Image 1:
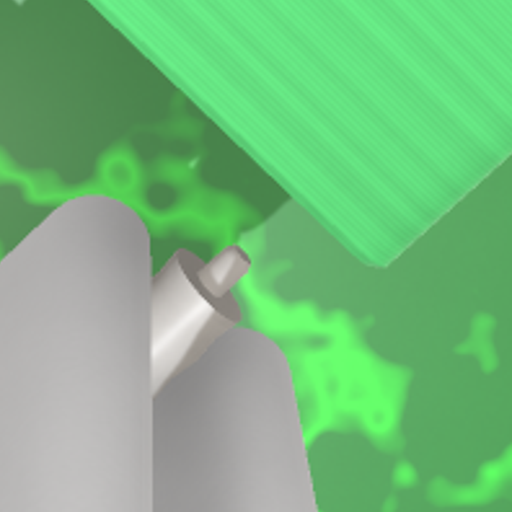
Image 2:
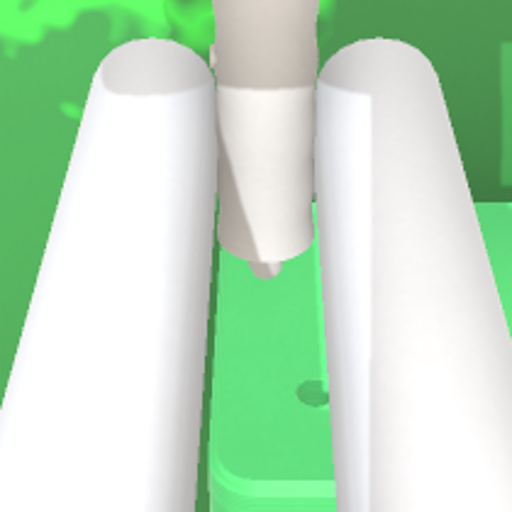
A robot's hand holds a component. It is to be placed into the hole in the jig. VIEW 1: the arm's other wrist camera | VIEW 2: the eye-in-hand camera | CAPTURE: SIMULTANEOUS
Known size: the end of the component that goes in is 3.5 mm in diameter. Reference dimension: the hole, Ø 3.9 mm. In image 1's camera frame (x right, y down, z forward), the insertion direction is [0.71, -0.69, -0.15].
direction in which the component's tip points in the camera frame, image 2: [0.00, 0.90, 0.43]
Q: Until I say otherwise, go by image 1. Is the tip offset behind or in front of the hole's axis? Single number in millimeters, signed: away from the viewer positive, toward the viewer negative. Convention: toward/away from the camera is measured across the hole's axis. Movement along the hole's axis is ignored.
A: 6.4
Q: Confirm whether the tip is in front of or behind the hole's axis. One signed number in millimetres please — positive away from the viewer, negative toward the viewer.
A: 6.4
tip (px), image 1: (242, 254)
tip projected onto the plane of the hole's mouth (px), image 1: (322, 180)
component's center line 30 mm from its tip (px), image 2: (265, 10)
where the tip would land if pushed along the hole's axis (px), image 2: (265, 358)
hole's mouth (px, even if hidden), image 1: (293, 165)
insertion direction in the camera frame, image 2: [0.00, 0.90, 0.43]
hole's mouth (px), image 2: (315, 392)
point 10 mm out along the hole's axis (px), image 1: (223, 230)
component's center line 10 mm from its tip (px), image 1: (176, 315)
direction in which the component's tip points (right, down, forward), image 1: [0.71, -0.69, -0.15]
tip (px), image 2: (265, 271)
